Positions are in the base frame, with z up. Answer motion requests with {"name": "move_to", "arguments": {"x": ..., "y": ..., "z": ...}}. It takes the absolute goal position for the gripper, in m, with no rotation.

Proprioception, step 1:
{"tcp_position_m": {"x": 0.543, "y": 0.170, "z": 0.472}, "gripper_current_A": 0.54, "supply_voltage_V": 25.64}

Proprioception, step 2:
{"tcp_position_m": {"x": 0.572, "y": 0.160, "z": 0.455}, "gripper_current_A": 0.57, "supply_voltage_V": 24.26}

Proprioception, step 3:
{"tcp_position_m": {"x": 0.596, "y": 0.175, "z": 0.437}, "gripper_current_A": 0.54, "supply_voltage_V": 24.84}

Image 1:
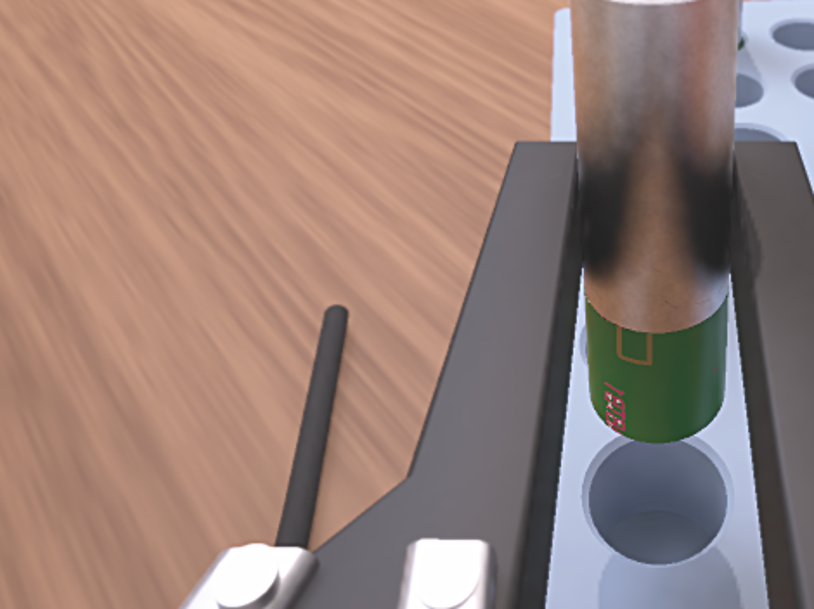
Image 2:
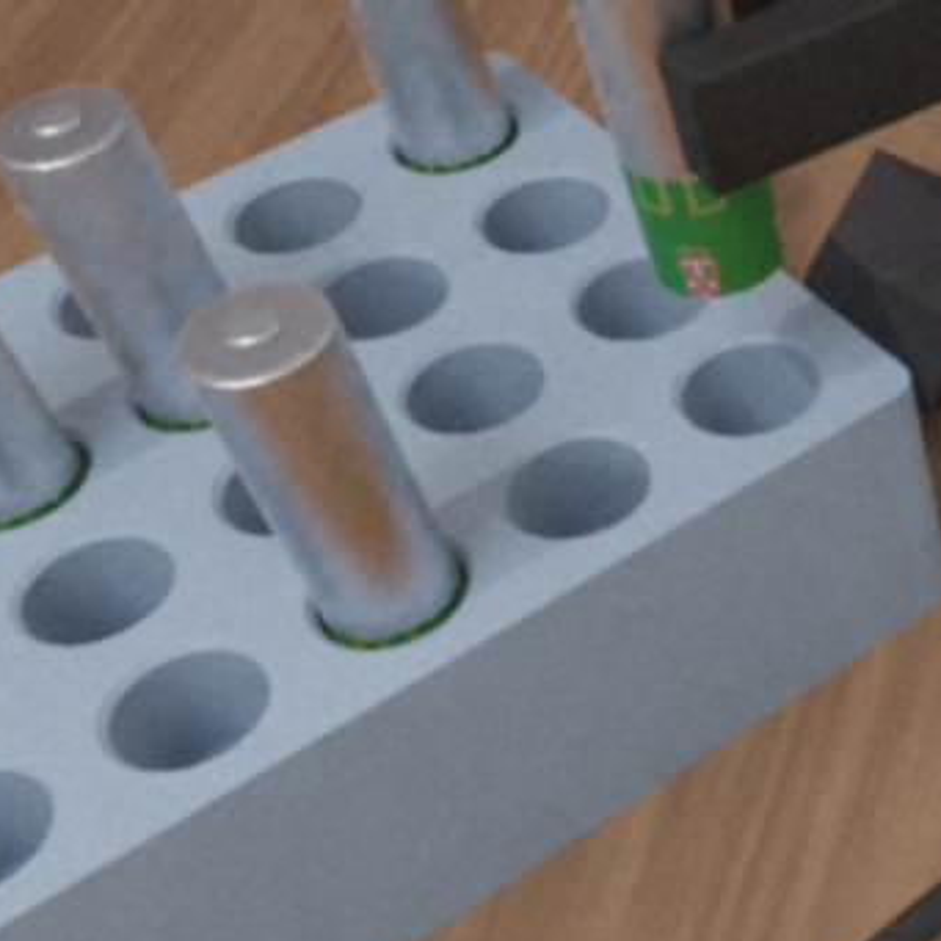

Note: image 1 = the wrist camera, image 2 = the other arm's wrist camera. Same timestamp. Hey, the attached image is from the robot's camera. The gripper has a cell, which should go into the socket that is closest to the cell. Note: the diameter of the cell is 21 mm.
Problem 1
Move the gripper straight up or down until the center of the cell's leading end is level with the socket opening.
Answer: {"name": "move_to", "arguments": {"x": 0.596, "y": 0.175, "z": 0.412}}

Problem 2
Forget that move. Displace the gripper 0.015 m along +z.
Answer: {"name": "move_to", "arguments": {"x": 0.596, "y": 0.175, "z": 0.452}}

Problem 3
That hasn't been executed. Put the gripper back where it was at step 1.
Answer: {"name": "move_to", "arguments": {"x": 0.543, "y": 0.170, "z": 0.472}}
